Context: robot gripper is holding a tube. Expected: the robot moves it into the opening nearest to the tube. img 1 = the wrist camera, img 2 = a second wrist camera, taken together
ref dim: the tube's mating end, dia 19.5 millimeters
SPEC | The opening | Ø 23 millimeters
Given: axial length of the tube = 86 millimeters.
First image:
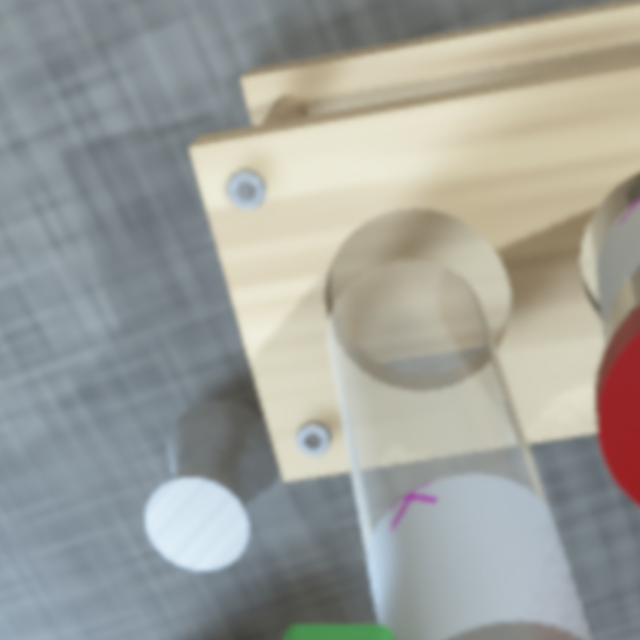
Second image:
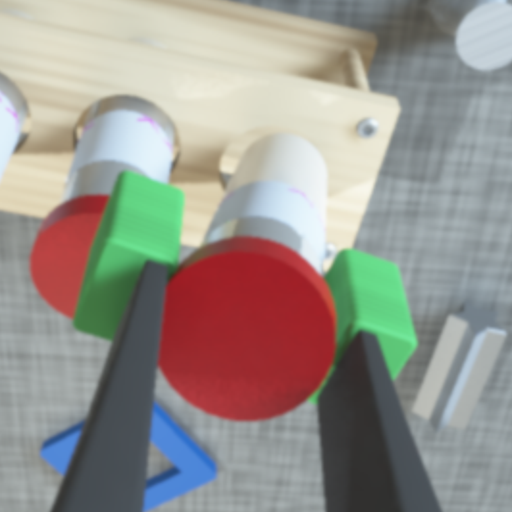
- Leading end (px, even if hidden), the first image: (406, 329)
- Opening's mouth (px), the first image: (418, 303)
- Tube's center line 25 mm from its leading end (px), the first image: (437, 450)
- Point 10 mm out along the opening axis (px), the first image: (413, 331)
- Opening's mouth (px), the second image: (271, 173)
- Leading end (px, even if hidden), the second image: (281, 177)
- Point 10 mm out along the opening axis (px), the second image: (272, 196)
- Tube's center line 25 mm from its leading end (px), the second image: (273, 208)
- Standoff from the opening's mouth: 4 mm
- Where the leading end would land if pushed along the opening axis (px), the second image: (280, 168)
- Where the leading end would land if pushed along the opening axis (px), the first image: (408, 317)

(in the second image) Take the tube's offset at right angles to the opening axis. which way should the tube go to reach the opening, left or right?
left

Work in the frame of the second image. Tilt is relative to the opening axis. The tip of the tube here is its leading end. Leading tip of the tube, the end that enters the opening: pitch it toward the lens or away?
Toward the lens

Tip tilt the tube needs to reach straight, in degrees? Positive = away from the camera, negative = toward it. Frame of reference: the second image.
-16°

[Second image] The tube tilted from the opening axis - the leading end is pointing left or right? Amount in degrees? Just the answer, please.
4° right

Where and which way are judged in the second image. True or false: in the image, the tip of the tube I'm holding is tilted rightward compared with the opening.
True

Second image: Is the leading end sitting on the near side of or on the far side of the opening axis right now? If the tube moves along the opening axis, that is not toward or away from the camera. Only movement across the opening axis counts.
Near side

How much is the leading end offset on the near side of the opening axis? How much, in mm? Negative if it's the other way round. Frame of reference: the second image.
+1
